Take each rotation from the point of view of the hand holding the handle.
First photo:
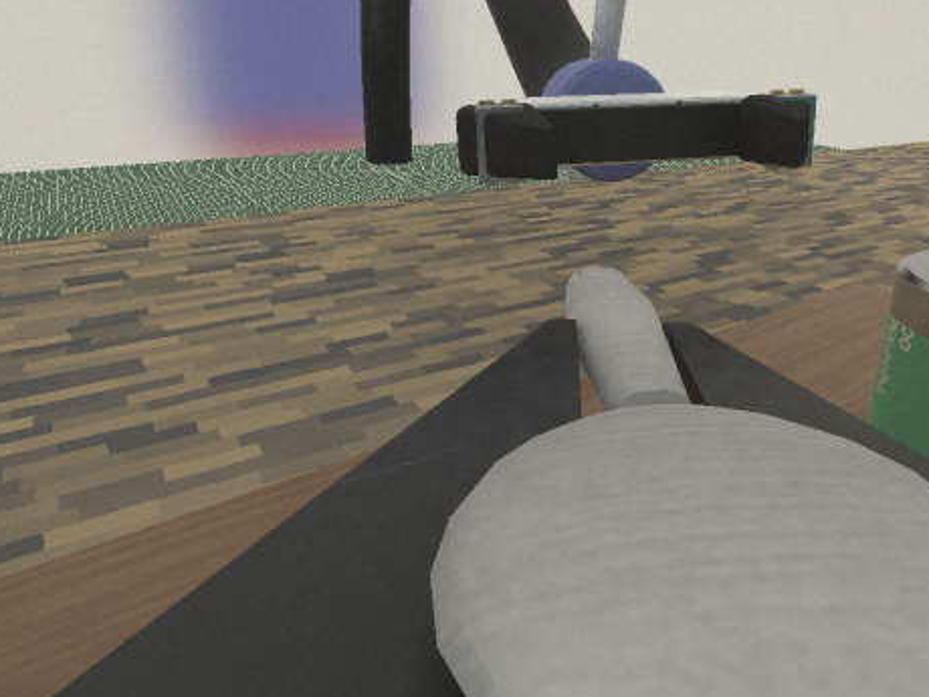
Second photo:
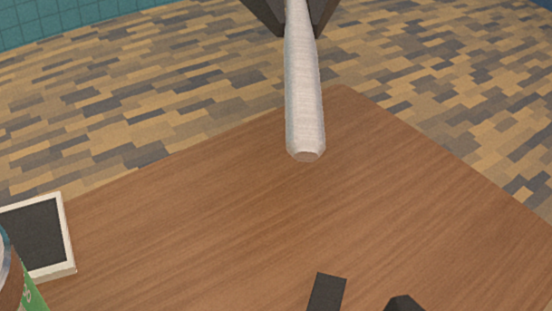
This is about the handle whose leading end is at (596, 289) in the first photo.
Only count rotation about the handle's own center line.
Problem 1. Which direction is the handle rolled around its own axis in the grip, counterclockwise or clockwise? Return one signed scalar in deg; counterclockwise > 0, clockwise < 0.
5
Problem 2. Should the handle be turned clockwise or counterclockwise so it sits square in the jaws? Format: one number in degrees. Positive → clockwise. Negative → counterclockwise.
5
